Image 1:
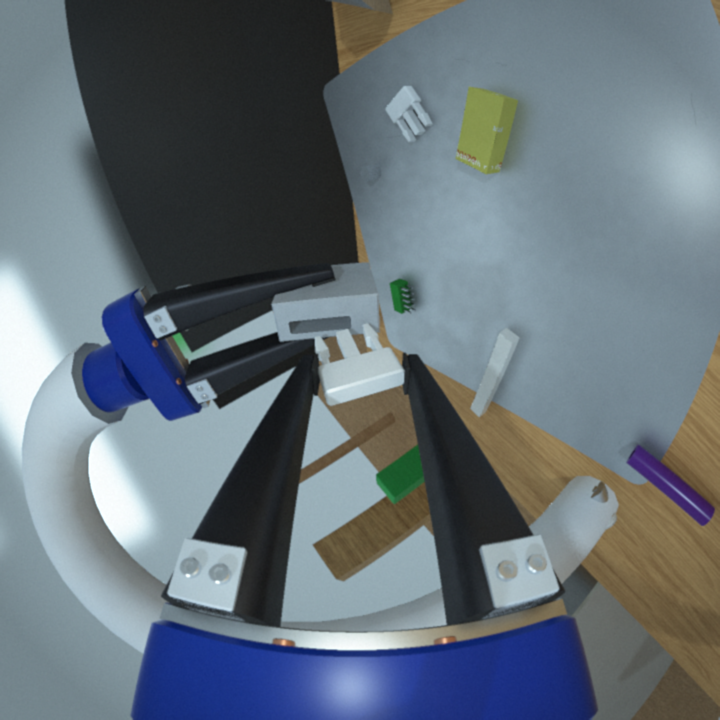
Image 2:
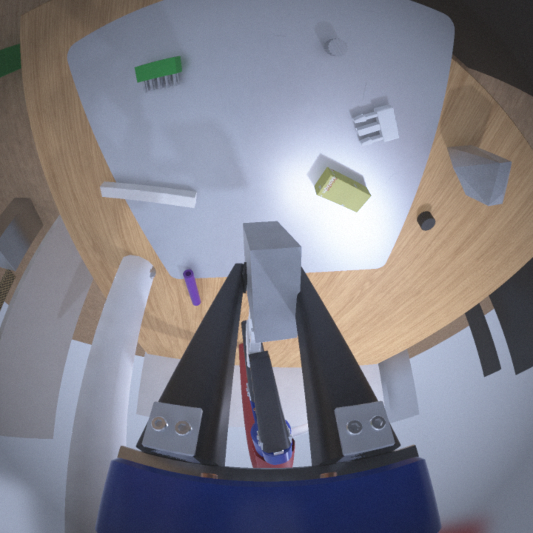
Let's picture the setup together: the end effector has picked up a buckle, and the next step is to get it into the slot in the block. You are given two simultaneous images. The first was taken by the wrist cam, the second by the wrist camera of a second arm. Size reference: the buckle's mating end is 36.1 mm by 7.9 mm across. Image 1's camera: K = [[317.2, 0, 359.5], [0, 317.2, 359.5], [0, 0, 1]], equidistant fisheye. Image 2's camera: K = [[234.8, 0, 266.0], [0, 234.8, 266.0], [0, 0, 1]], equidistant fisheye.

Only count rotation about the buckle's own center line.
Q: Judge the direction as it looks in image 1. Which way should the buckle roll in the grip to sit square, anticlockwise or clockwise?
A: Clockwise
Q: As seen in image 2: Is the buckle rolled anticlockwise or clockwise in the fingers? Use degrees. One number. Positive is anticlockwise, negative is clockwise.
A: -6
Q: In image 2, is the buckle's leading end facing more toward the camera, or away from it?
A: Toward
